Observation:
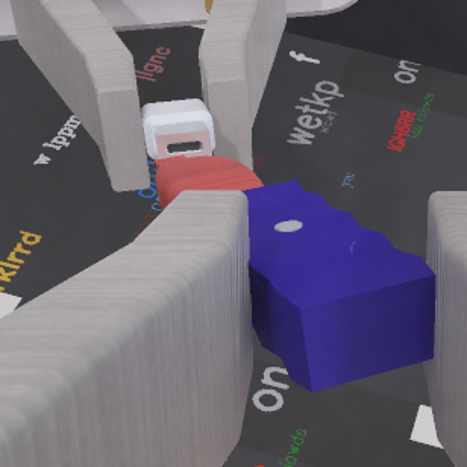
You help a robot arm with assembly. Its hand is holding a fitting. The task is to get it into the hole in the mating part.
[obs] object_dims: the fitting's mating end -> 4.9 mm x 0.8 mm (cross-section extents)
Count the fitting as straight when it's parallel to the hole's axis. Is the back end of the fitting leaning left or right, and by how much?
Right, 9°
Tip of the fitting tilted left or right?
Left
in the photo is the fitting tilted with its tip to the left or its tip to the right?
left
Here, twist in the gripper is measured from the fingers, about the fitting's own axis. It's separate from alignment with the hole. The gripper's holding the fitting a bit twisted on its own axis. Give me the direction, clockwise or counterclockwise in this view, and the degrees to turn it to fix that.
Clockwise, 7°
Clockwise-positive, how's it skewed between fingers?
-7°
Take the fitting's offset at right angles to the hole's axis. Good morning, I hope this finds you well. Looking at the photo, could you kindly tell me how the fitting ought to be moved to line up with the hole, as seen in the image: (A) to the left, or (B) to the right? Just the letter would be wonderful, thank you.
B
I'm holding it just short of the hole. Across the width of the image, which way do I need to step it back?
To the right.
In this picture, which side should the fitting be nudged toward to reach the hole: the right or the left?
It should be nudged toward the right.
